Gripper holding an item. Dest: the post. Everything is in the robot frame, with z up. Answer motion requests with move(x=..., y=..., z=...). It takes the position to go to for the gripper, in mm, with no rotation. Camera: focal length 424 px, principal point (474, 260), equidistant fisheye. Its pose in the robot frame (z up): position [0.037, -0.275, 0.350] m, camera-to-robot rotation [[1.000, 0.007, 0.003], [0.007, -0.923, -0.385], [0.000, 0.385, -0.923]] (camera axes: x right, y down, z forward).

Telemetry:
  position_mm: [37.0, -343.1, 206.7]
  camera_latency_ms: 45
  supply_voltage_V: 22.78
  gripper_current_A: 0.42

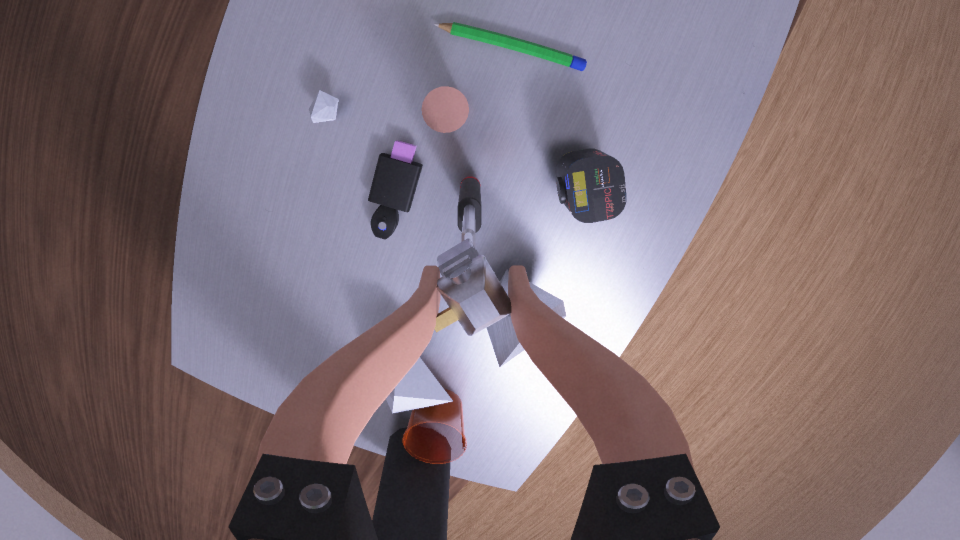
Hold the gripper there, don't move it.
move(x=37.0, y=-343.1, z=206.7)
